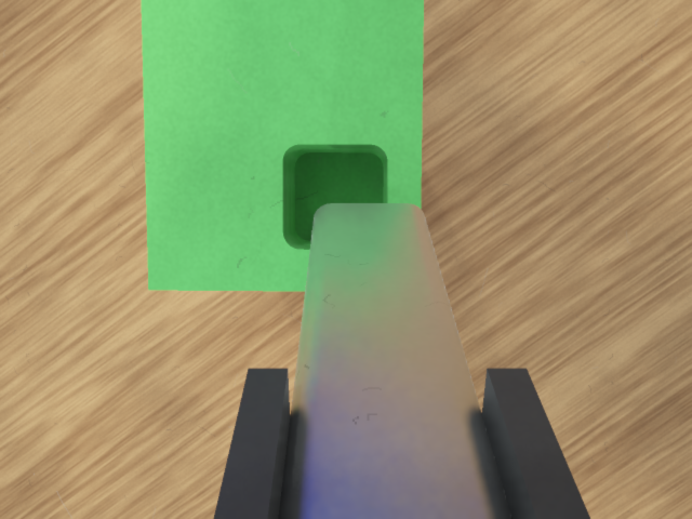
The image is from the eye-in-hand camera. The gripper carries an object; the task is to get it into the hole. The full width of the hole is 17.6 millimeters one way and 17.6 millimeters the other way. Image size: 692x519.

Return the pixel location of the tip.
[368, 254]
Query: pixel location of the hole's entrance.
[335, 197]
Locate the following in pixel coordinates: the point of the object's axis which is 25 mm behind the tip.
[374, 340]
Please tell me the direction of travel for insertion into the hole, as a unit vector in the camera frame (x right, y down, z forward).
[0.02, -0.10, 1.00]
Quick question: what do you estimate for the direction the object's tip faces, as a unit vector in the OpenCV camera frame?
[0.00, -0.43, 0.90]
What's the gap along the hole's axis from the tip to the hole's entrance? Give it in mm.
Hard to tell when looking along the axis: about 0 to 11 mm. A look from the side would settle it.
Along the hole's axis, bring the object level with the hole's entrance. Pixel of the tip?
[368, 250]
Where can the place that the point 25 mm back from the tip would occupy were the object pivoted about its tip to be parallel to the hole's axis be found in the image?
[371, 272]
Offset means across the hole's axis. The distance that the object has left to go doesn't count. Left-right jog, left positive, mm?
5.6 mm
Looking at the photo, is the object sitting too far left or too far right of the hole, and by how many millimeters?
Too far right, 5.6 mm
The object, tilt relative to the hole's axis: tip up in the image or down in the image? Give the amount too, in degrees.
Up, 20°
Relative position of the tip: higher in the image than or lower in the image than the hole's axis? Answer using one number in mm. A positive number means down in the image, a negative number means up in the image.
9.0
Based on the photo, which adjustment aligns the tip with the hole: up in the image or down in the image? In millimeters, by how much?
Up, 9.0 mm
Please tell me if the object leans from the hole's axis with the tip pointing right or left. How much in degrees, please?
Left, 1°
